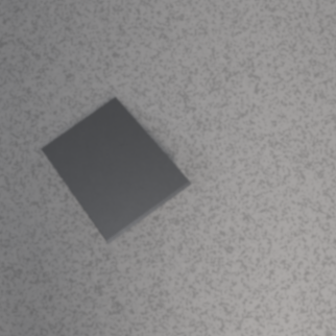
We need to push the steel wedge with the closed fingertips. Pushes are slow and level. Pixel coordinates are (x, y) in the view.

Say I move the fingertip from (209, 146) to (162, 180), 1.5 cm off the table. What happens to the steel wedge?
It slides, and turns clockwise by about 20° (seen from above).
